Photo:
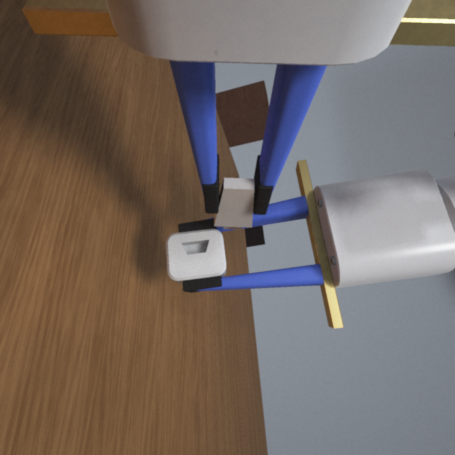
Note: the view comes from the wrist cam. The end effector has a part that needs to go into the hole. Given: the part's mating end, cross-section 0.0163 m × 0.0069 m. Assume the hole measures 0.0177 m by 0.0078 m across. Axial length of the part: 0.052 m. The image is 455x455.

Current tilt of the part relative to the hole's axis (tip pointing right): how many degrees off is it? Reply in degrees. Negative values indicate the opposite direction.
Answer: -1
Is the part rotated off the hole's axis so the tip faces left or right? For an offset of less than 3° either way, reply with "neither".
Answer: neither
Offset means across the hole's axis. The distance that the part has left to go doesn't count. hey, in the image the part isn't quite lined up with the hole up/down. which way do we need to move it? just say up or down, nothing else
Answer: down
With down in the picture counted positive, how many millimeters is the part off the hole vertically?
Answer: -13 mm
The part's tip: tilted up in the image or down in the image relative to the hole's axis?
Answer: down
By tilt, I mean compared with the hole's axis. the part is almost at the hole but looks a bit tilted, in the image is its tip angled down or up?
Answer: its tip is angled down.
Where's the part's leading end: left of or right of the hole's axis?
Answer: right
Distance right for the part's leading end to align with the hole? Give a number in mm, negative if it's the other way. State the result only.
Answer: -23
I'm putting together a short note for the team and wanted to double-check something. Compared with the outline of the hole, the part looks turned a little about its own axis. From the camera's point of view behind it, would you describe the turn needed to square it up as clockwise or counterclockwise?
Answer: Counterclockwise
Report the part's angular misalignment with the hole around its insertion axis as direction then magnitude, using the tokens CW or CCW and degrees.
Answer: CW 8
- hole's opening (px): (196, 247)
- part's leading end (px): (232, 224)
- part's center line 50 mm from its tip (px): (238, 186)
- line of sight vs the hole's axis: 14°
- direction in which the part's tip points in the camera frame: [-0.04, 0.33, 0.94]
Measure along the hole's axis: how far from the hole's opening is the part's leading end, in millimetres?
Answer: Unclear from nearly end-on: about 0 to 15 mm. A look from the side would settle it.
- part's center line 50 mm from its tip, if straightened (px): (235, 190)
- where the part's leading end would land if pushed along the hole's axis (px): (232, 227)
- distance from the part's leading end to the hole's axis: 26 mm
